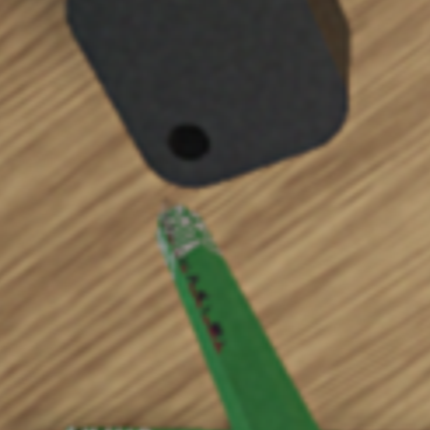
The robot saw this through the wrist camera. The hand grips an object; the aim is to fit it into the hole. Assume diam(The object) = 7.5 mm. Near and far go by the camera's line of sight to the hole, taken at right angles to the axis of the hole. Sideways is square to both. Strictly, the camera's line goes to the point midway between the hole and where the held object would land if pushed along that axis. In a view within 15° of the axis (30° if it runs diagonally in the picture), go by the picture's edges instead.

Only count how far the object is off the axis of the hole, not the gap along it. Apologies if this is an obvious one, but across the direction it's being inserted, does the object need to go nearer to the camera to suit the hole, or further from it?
further

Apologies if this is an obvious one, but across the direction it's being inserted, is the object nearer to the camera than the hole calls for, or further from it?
nearer

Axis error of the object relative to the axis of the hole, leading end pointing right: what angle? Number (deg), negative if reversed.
-11

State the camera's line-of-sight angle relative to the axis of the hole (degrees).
29°

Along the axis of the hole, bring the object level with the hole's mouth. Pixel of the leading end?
[187, 130]

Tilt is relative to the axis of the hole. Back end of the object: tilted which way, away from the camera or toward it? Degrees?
Toward the camera, 19°

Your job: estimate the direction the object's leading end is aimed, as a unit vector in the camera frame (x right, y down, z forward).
[-0.36, -0.20, 0.91]

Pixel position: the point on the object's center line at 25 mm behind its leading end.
[186, 244]

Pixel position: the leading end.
[165, 199]

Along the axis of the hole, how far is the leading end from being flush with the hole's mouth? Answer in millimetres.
26 mm

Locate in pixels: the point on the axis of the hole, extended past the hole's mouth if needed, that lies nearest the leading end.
[166, 214]
